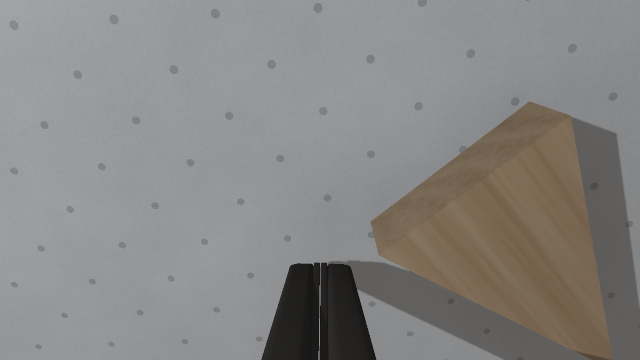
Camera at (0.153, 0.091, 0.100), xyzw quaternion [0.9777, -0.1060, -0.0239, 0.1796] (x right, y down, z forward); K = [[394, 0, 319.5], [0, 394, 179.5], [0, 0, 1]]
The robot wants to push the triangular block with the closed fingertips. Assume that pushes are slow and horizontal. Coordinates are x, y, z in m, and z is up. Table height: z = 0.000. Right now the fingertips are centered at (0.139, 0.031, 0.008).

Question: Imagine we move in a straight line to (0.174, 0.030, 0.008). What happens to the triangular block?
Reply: It slides, and turns clockwise by about 15° (seen from above).

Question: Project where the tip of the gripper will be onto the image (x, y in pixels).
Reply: (448, 249)

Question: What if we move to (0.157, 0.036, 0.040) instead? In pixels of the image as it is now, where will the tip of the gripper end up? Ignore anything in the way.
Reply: (405, 329)

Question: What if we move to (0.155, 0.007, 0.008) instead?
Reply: (390, 328)
